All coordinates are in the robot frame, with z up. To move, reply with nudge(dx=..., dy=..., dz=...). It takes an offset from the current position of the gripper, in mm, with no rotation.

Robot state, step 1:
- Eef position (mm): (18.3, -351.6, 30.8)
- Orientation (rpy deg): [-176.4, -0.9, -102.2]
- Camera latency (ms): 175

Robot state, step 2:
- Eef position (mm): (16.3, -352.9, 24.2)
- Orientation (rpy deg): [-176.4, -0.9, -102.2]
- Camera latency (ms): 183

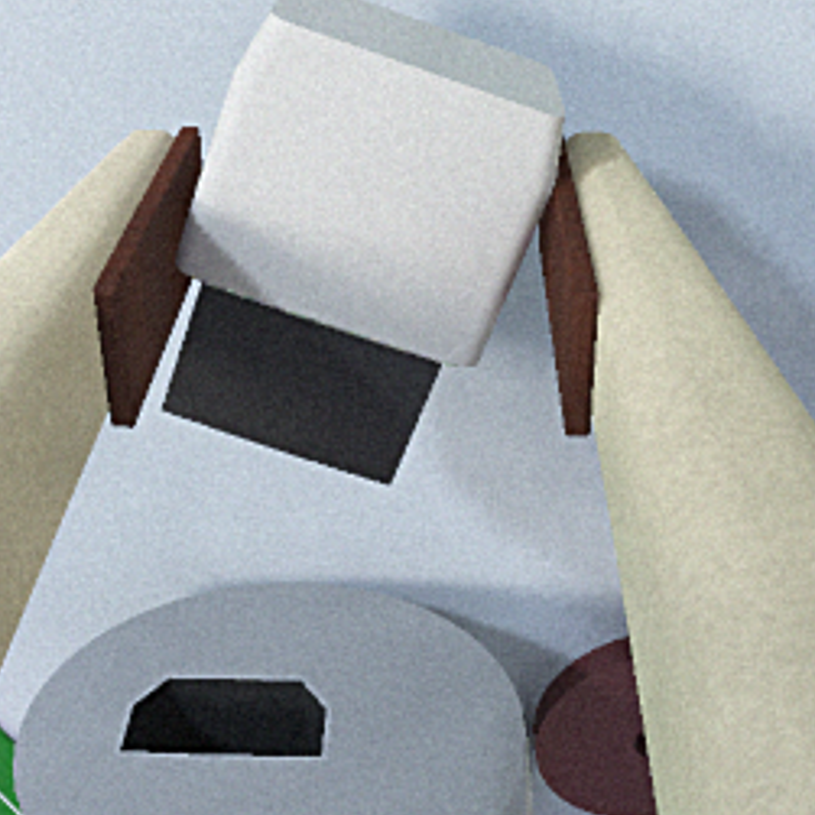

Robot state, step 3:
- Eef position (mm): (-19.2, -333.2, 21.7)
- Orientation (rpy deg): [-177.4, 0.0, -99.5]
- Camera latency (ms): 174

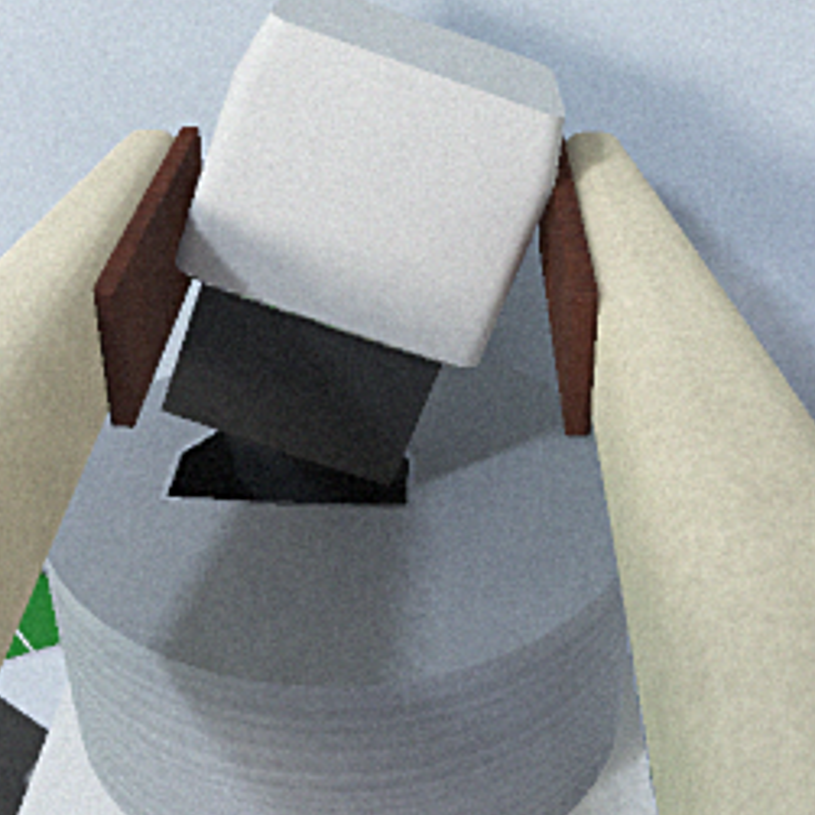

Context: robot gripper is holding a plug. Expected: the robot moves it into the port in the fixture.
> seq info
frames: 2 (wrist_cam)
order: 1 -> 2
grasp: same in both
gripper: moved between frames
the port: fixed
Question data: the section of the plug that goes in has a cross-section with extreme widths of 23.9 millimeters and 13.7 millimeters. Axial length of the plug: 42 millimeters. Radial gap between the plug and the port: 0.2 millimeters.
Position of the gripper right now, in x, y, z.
(-19.2, -333.2, 21.7)
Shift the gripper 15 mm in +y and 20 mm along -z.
nudge(dx=0.0, dy=15.0, dz=-20.0)
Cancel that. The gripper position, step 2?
(16.3, -352.9, 24.2)
